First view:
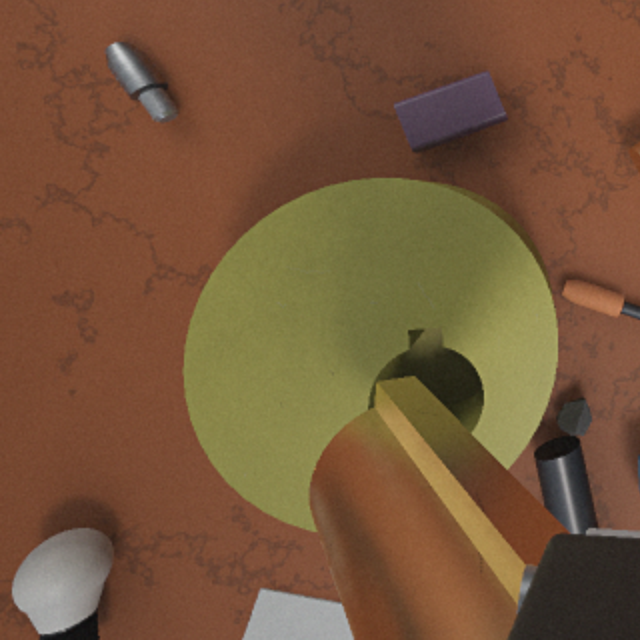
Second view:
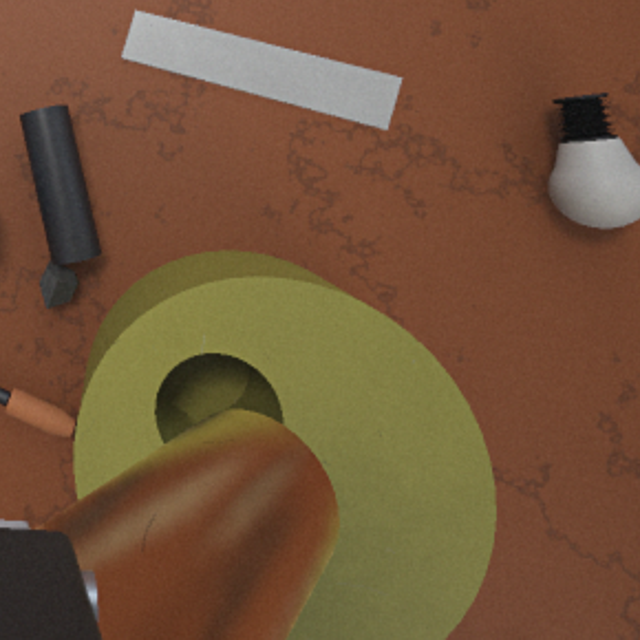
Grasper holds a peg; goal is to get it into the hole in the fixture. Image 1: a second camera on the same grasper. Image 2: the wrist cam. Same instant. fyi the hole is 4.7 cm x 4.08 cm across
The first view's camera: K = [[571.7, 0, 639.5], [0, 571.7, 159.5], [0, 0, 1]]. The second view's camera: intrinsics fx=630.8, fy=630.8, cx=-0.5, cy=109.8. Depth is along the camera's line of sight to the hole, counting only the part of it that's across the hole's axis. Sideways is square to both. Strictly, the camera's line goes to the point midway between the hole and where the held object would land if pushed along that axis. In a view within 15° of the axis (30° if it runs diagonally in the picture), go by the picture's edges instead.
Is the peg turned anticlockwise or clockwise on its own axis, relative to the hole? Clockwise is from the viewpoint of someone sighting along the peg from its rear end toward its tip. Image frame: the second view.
clockwise
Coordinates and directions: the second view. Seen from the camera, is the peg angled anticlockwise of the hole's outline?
No
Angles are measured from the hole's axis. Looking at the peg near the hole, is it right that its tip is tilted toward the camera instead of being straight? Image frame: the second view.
No
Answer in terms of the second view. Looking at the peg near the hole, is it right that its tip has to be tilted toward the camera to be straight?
Yes
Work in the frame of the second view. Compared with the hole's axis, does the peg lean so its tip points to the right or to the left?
right
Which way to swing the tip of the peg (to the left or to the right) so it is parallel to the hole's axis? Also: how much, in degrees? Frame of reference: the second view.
left, 25°
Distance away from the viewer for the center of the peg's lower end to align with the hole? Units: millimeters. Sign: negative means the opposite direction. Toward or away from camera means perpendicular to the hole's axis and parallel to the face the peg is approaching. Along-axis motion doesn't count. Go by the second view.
+0.6
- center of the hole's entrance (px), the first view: [427, 401]
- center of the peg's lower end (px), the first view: [387, 471]
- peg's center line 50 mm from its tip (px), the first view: [452, 575]
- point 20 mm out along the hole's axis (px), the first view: [416, 422]
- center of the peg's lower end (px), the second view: [253, 492]
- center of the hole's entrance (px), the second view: [217, 416]
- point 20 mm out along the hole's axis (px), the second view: [227, 442]
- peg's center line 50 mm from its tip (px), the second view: [170, 581]
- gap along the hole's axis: 51.5 mm
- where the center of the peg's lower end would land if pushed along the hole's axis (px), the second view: [222, 412]
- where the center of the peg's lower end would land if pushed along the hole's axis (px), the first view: [423, 404]
